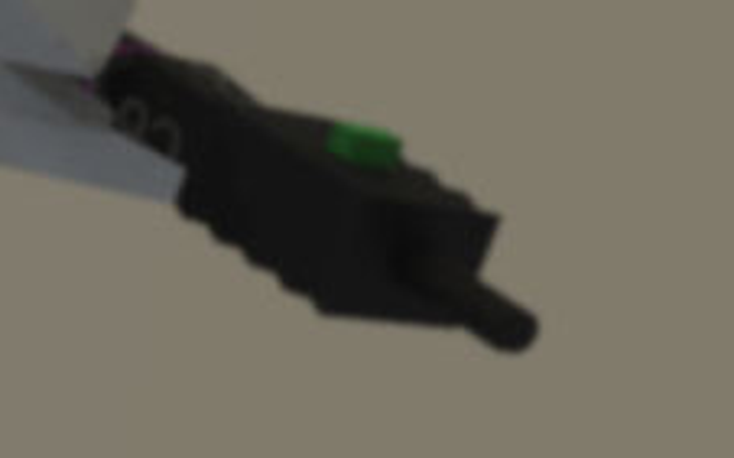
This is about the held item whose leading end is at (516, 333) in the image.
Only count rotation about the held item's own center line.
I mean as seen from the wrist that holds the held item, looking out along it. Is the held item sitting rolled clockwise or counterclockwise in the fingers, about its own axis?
clockwise

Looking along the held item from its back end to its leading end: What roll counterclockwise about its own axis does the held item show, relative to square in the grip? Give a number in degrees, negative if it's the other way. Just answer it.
-30
